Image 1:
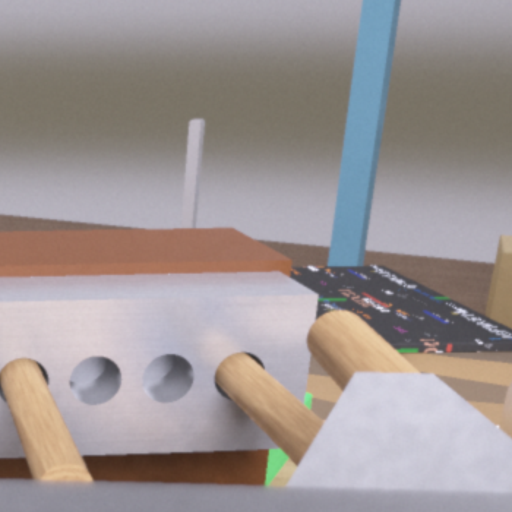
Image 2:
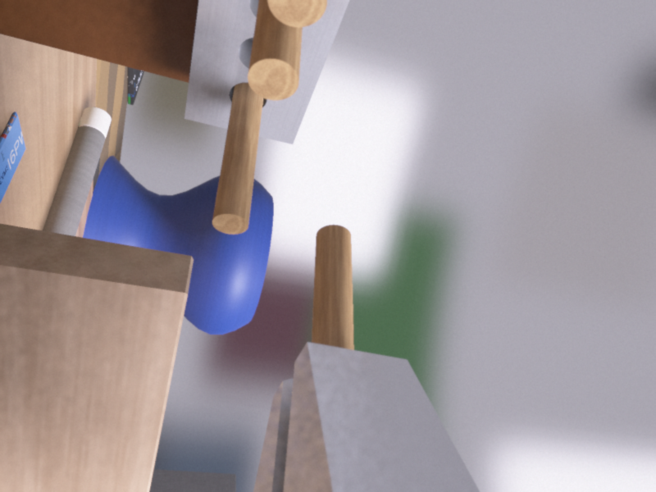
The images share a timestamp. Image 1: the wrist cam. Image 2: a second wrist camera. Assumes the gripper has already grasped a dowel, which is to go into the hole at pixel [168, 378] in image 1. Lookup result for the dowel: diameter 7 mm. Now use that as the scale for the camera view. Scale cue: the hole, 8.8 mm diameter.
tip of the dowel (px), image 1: (336, 337)
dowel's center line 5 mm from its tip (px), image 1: (351, 353)
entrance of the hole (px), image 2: (259, 55)
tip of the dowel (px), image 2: (333, 236)
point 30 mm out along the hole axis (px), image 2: (245, 160)
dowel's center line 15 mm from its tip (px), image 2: (333, 300)
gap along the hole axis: 3.76 cm
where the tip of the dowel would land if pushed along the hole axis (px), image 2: (334, 104)
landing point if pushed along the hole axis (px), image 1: (223, 262)
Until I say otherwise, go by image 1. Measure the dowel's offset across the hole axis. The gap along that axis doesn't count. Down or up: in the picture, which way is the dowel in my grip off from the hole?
up
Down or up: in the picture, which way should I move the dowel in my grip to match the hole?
down
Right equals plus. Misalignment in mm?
7.4 mm
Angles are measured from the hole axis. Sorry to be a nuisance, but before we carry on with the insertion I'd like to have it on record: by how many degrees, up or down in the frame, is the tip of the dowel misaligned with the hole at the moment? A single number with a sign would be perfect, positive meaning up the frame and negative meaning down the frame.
+3°
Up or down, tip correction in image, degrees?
Down 3°
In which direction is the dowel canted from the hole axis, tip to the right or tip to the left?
right
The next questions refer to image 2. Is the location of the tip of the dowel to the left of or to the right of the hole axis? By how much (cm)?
1.76 cm right
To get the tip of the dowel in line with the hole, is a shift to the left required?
yes
